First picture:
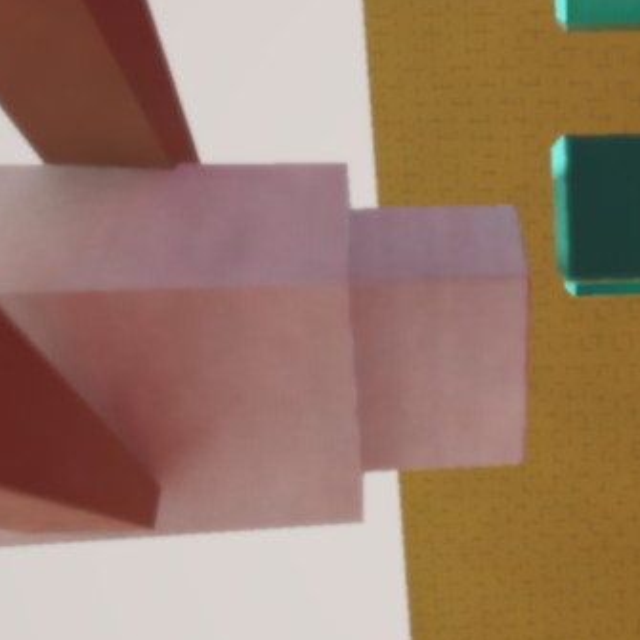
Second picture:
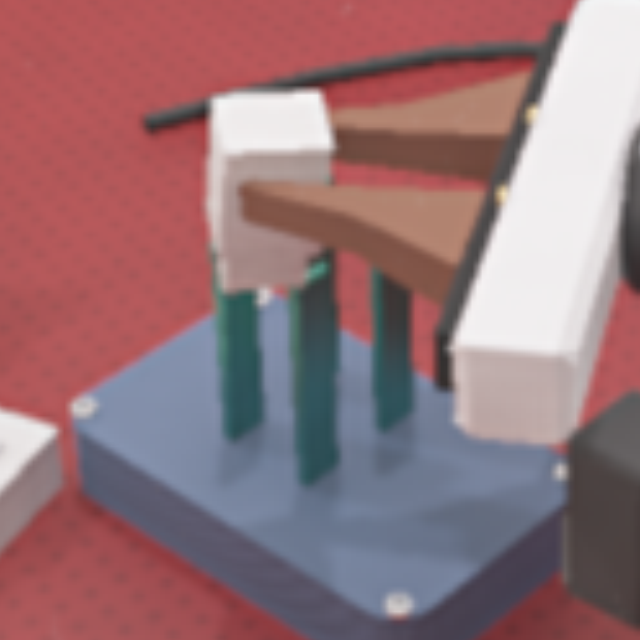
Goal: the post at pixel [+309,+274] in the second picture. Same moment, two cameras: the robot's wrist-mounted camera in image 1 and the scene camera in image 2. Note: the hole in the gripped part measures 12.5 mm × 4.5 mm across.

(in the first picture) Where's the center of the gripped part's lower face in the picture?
x=520, y=336
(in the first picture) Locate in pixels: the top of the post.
x=555, y=211
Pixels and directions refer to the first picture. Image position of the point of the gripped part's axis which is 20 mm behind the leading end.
x=282, y=345
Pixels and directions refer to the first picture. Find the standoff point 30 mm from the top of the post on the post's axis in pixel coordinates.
x=184, y=221
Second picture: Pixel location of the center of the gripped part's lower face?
x=260, y=272
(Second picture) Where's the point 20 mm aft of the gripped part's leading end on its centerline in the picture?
x=265, y=210
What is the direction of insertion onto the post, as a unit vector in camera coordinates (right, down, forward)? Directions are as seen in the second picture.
[-0.06, 0.83, 0.56]
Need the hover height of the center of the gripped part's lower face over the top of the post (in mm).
4
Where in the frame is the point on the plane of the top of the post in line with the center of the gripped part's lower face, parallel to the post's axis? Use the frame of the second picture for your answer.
x=261, y=283
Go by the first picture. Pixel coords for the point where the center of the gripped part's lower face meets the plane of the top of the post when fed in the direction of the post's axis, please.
x=561, y=335
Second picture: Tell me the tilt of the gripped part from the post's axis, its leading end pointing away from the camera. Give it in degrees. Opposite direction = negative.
7
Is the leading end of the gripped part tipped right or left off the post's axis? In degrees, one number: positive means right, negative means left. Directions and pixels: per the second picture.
-6
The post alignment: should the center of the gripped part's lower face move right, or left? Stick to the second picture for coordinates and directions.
right
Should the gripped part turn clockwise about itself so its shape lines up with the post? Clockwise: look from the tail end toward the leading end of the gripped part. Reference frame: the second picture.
no
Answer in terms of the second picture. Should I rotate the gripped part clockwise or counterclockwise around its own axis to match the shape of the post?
counterclockwise
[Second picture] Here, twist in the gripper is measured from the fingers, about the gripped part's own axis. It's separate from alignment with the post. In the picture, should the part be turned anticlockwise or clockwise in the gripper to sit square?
clockwise
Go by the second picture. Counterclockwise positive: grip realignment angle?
-25°
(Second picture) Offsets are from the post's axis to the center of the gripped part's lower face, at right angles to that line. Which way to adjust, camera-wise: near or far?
Far.
